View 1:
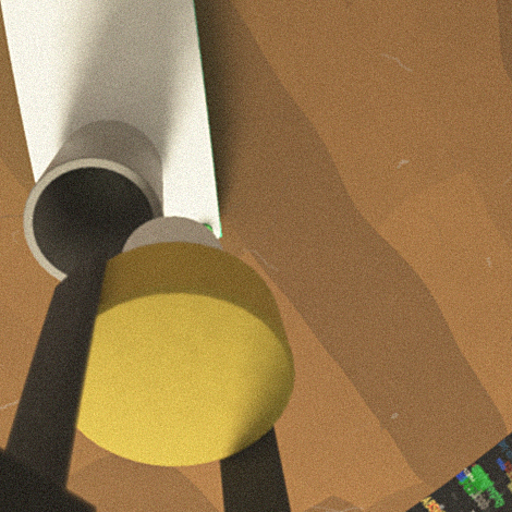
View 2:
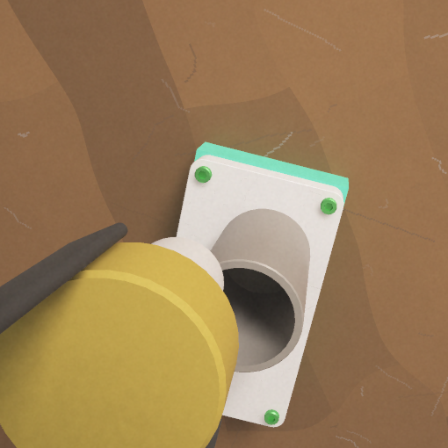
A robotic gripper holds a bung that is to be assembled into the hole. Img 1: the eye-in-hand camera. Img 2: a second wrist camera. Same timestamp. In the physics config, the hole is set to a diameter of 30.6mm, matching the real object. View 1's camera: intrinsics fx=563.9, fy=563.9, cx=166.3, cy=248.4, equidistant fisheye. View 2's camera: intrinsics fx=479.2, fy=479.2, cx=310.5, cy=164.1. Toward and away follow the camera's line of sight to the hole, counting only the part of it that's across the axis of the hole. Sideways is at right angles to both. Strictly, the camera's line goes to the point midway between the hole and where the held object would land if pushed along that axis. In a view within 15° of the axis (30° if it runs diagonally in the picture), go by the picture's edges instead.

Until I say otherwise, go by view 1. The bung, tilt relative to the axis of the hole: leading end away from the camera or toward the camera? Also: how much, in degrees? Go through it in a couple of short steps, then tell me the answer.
Leading end at (173, 263)
30 mm back along its center line: (174, 336)
If it were straight, that would be at (177, 328)
The difference has a component of 8.7 px away from the camera
At about 4.38 px/mm, that's 8.7 / 4.38 = 2.0 mm
Its tail end leans asin(2.0 / 30) = 4° that way, so its leading end points toward the camera
Final answer: Toward, 4°
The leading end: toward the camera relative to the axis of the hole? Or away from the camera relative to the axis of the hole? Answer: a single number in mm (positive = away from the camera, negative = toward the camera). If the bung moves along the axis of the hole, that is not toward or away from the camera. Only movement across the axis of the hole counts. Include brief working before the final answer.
View 1: leading end at (173, 263), hole at (92, 226)
View 2: leading end at (177, 281), hole at (241, 318)
Let g be the gap along the axis, d the offset away from view 1's camera, and s the offset to the right in view 1
s ≈ 20.3 mm
In view 1 it looks 3.1 mm out along the axis: 0.38 g + 0.91 d - 0.18 s = 3.1
In view 2 it looks -3.5 mm out along the axis: 0.52 g - 0.84 d - 0.14 s = -3.5
Solving: g = 6.4 mm, d = 4.7 mm
Final answer: +4.7
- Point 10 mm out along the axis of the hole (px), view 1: (88, 242)
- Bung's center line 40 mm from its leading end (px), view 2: (117, 367)
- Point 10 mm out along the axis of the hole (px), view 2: (234, 337)
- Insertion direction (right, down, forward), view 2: [0.04, -0.21, 0.98]
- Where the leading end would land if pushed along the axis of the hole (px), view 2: (184, 271)
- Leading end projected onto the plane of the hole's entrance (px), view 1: (172, 252)
